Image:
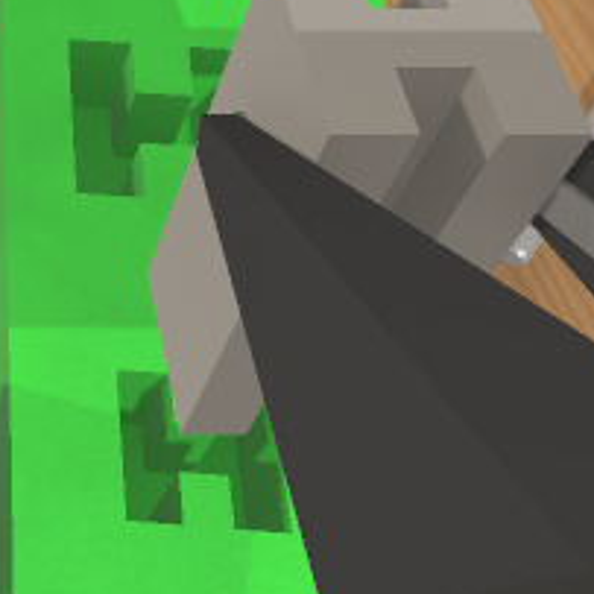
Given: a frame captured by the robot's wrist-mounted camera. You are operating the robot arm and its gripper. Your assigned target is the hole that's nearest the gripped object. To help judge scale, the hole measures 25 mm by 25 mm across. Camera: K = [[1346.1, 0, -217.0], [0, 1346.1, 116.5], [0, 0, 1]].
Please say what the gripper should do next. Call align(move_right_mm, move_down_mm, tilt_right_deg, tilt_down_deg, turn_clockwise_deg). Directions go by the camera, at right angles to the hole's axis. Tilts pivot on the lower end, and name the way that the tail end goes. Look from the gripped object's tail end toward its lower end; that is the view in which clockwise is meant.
align(2.3, -0.7, 0, 4, 5)

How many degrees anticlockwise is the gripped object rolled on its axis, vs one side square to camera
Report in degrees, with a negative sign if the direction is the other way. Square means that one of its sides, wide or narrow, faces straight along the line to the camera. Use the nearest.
35

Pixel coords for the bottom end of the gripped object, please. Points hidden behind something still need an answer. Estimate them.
(255, 350)

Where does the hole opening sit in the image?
(201, 448)

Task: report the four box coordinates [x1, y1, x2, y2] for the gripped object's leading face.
[150, 272, 366, 434]

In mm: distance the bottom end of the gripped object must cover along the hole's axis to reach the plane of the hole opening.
37.3 mm

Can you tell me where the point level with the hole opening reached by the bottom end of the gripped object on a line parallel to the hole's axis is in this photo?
(187, 452)

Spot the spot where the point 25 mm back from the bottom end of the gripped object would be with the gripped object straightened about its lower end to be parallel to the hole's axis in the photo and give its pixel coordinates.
(315, 259)

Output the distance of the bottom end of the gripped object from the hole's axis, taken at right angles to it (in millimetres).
2.4
